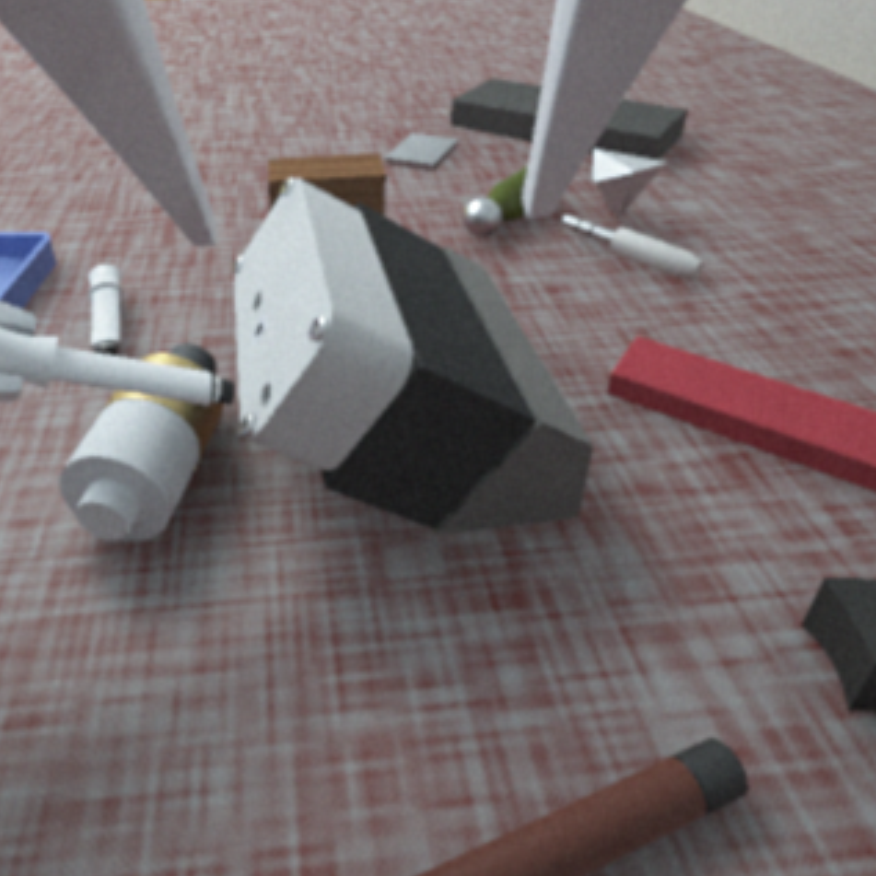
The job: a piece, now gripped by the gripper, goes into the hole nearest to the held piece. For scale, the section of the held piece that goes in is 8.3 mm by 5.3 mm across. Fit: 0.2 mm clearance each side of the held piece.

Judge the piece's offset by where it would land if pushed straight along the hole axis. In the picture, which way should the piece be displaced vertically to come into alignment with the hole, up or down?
Up

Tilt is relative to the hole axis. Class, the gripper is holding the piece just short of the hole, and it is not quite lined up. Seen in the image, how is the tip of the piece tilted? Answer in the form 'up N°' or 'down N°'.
up 12.5°

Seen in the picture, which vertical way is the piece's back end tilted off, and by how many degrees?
Down, 12.5°

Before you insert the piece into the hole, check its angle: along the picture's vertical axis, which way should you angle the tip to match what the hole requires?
Down

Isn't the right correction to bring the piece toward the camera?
Yes

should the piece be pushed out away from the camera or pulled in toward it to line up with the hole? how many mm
pulled in toward the camera, 4.6 mm

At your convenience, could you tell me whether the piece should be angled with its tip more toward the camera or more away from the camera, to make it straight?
Away

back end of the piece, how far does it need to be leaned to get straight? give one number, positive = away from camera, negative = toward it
-4.6°
